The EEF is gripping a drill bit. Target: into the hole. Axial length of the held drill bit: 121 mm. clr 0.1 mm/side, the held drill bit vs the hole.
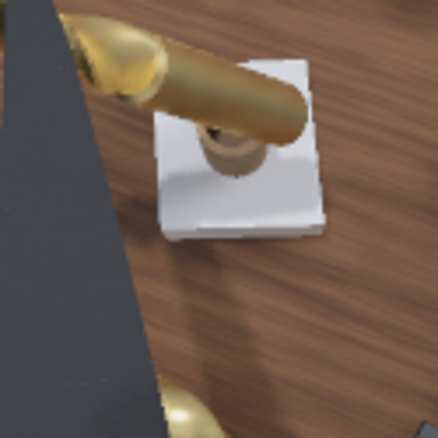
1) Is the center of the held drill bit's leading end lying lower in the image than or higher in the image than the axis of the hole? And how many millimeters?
7 mm lower
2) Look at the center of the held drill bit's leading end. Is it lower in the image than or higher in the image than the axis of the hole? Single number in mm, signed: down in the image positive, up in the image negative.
7
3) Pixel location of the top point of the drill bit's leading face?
(280, 89)
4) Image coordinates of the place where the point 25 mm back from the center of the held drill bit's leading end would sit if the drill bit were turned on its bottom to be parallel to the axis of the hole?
(283, 88)
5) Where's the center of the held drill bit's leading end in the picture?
(283, 114)
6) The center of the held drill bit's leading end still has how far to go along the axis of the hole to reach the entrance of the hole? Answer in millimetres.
Hard to tell from nearly end-on: about 33 to 64 mm. A look from the side would settle it.
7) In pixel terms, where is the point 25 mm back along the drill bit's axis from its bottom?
(219, 93)
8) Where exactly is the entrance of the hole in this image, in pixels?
(230, 118)
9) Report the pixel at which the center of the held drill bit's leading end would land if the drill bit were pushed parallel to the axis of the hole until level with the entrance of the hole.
(282, 146)
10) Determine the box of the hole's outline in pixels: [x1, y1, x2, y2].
[202, 89, 258, 147]
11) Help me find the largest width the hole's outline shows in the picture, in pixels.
58
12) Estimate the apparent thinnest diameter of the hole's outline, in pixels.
55
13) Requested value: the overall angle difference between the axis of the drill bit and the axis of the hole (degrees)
29
